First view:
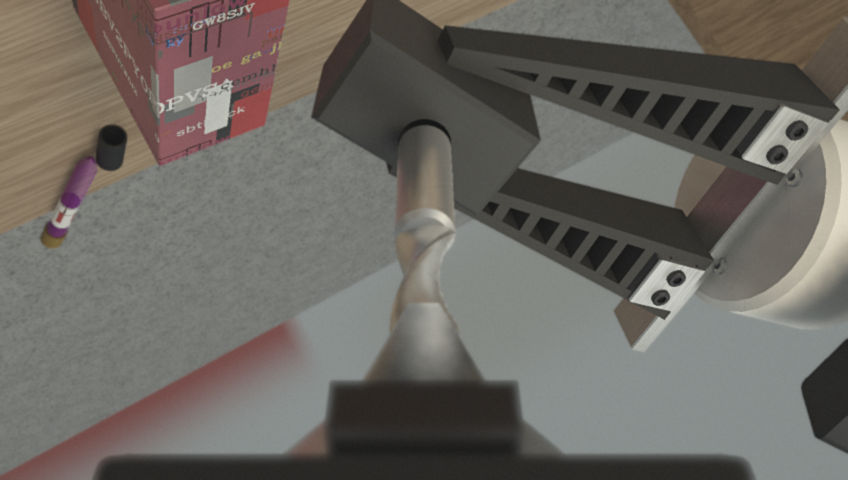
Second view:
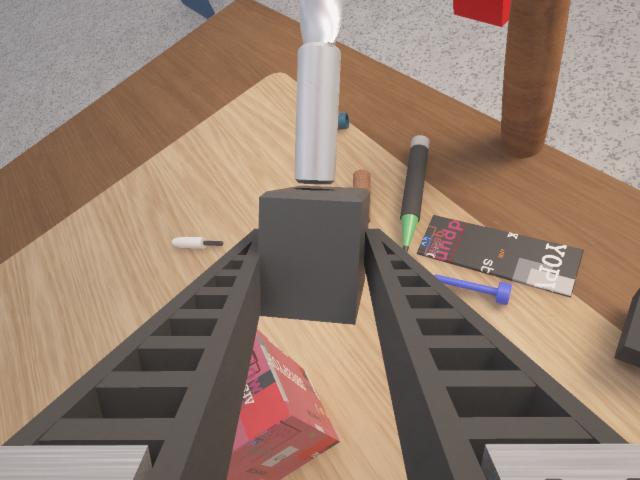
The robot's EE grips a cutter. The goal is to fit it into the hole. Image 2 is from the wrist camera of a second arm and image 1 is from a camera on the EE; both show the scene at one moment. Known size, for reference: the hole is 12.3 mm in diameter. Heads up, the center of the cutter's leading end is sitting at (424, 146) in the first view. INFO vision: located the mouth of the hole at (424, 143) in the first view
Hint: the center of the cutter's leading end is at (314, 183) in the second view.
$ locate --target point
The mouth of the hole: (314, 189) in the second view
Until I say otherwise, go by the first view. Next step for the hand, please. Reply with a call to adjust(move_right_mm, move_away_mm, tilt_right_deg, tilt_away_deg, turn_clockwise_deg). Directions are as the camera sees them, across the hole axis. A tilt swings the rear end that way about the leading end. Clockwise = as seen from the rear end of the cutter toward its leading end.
adjust(0.0, -0.1, 0, 0, 0)
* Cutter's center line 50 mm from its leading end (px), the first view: (424, 276)
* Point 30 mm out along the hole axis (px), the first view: (424, 212)
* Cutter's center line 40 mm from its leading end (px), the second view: (319, 37)
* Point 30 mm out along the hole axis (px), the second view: (318, 81)
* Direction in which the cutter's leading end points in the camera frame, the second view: [-0.04, 0.99, 0.16]
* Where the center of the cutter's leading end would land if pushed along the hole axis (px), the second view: (314, 189)
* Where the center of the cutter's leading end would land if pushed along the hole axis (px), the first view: (424, 143)
